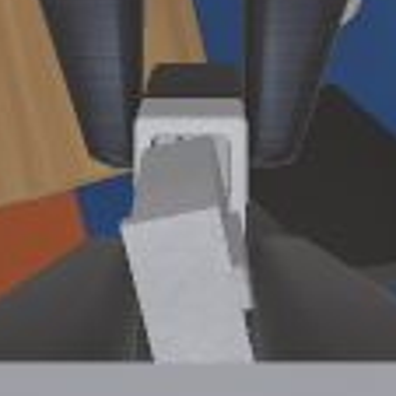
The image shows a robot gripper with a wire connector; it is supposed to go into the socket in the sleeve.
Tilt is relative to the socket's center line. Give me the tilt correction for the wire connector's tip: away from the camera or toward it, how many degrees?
Away from the camera, 2°

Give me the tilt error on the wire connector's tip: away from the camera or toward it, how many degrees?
Toward the camera, 2°

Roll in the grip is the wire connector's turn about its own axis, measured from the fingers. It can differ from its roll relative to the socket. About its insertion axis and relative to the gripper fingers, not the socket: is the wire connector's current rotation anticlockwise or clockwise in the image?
anticlockwise

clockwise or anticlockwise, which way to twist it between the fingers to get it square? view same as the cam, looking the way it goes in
clockwise

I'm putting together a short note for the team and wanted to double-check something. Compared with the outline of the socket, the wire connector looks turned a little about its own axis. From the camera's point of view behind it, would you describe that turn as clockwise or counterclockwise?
Counterclockwise

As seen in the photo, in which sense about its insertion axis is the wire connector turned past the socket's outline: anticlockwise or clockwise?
anticlockwise

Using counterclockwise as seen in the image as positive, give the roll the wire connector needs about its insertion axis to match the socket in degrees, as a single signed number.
-12
